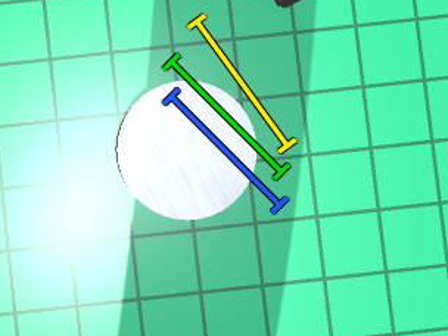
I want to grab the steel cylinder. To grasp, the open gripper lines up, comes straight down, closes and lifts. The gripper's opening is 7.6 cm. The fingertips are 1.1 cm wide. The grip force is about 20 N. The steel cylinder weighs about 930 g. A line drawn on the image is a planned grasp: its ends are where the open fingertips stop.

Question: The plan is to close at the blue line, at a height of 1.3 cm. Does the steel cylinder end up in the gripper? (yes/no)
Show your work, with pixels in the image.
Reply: Open fingertips: (171, 96) and (279, 205)
Way in: a finger hits the steel cylinder at (166, 99).
Answer: no
